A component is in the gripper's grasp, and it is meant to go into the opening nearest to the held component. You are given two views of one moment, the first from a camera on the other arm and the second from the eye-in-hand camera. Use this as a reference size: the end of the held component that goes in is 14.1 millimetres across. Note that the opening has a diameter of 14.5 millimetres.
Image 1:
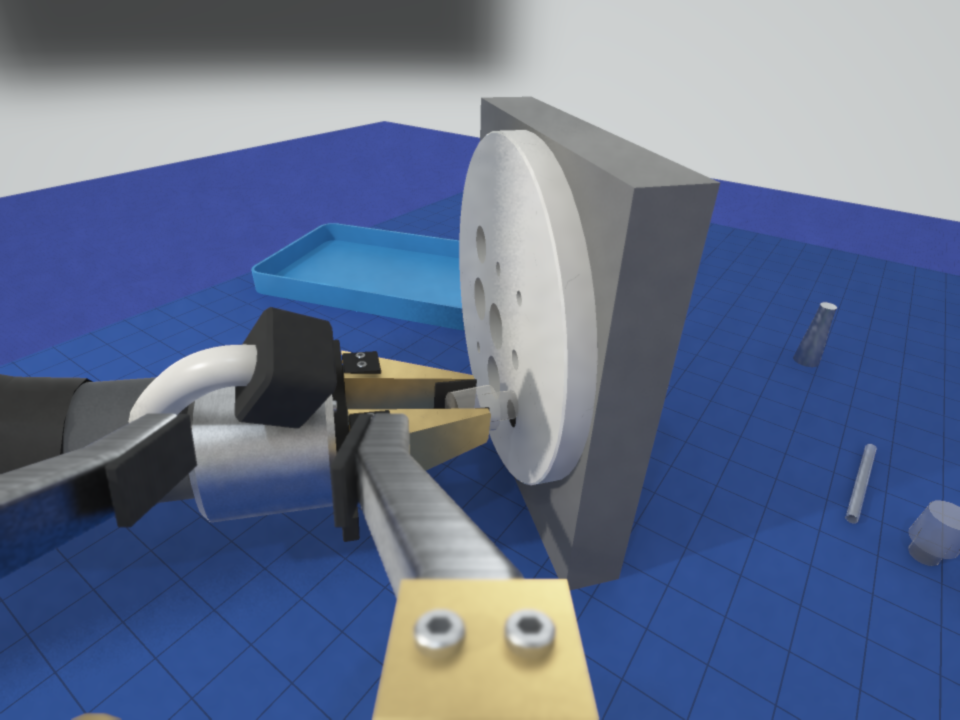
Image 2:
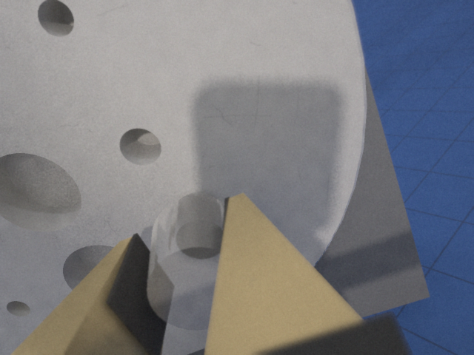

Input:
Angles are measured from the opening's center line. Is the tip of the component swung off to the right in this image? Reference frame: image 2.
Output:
No.
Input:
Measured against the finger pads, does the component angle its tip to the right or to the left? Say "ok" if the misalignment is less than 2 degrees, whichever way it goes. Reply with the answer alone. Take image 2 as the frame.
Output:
left
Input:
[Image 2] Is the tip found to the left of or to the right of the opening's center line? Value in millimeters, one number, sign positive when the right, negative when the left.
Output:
-1
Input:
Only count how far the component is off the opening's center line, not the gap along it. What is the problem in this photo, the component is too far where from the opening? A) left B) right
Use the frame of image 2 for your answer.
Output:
A
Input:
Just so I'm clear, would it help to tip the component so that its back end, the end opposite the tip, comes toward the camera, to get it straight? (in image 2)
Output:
No
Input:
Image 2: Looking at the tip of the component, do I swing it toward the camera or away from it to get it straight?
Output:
Toward
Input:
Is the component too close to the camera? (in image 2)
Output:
Yes.
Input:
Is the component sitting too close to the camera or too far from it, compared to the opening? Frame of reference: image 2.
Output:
Too close
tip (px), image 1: (512, 404)
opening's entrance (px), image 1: (511, 413)
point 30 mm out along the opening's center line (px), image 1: (454, 422)
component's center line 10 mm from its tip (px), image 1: (494, 407)
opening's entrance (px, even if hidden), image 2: (201, 240)
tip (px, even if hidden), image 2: (198, 215)
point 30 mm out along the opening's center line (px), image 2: (193, 328)
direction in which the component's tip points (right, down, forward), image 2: [-0.09, -0.37, 0.92]
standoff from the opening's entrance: 1 mm
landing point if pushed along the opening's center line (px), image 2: (198, 212)
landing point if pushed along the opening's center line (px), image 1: (514, 404)
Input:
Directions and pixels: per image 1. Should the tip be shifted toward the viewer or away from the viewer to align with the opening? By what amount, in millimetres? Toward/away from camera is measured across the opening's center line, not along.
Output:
away, 9 mm
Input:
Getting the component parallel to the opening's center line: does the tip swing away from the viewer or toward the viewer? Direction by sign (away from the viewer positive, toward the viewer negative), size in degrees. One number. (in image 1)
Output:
-10
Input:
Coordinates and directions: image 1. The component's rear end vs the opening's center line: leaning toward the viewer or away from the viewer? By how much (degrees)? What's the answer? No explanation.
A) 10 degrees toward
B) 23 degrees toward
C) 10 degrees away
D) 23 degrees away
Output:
A
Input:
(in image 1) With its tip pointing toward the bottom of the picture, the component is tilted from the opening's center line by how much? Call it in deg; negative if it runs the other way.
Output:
0
